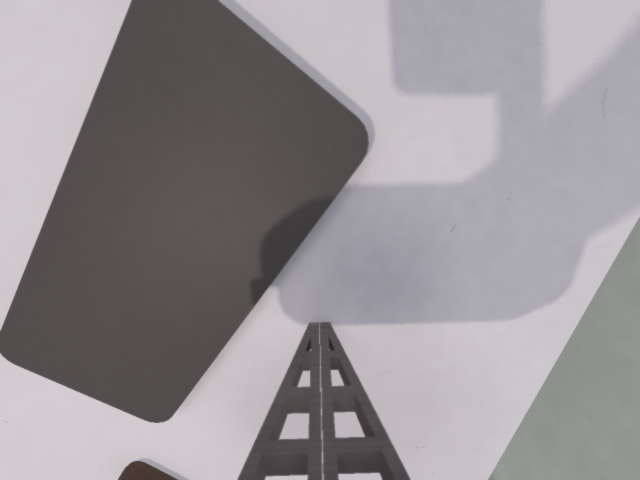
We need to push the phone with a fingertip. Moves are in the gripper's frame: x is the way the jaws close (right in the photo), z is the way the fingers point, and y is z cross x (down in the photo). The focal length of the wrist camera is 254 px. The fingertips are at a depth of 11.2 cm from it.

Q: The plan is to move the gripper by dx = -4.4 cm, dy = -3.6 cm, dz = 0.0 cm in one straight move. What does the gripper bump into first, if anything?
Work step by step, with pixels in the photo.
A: Path of the gripper's tip: (319, 326) to (205, 252)
Height above the table: 0.4 cm to 0.4 cm
After 2.4 cm, a finger hits the phone at (258, 300).
Answer: The phone
